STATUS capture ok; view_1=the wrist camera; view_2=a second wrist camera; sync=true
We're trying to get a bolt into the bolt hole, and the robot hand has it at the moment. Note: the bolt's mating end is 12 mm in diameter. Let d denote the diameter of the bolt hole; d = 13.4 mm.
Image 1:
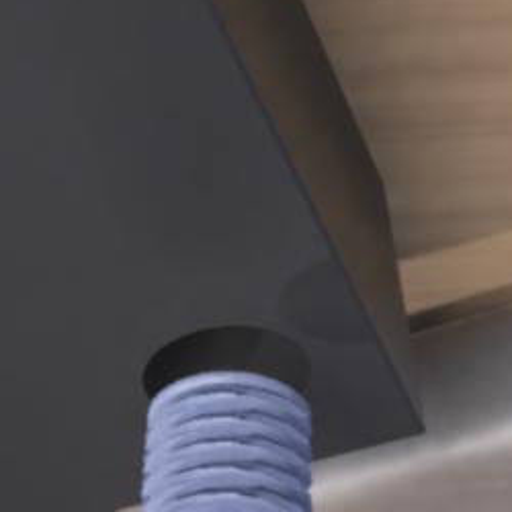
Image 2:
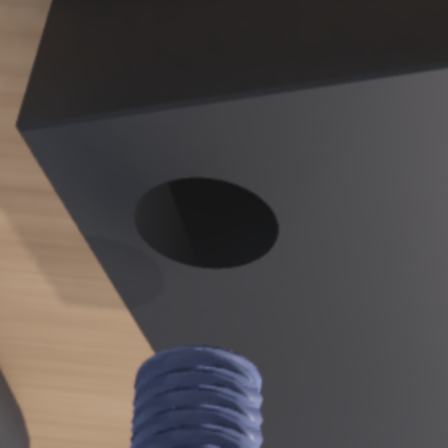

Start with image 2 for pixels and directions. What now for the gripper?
Tilt the bolt's rear end 5.4 degrees left, pivoting on its leading end. Shift the bolt 1 mm left and 10 mm to the near side. Then guide it straight in.
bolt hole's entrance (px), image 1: (227, 375)
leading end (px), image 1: (229, 414)
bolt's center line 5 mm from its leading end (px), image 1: (227, 476)
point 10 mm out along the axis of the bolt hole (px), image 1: (235, 488)
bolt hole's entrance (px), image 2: (206, 224)
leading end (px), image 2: (198, 377)
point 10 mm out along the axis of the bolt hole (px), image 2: (192, 314)
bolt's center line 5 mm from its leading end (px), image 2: (196, 426)
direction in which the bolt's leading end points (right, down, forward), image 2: [0.00, -0.70, 0.71]
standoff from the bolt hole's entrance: 10 mm
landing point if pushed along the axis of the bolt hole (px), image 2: (210, 289)
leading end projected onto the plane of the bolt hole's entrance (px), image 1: (220, 300)
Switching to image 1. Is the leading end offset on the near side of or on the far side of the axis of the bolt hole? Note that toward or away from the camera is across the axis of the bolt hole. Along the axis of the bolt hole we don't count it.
near side
